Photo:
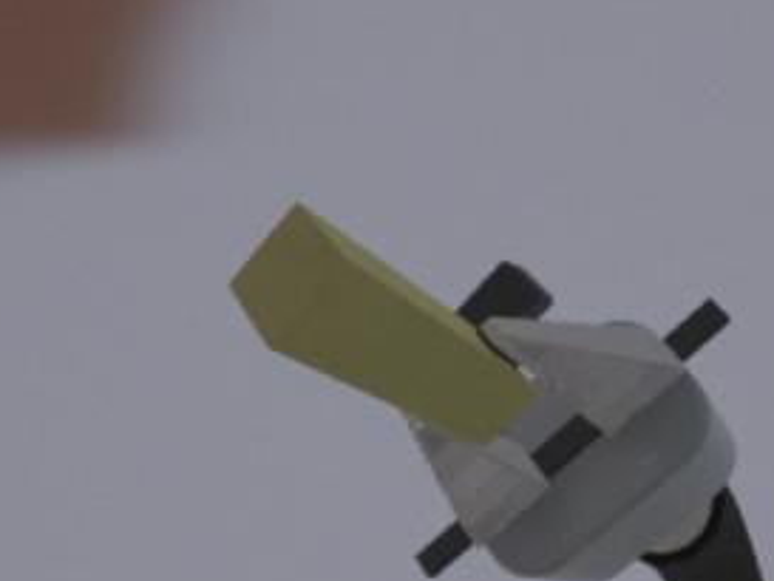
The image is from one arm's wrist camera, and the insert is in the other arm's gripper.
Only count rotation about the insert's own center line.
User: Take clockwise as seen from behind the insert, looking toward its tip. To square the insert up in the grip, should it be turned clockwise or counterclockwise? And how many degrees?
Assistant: Counterclockwise, 3.8°
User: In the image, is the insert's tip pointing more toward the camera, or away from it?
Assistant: Toward
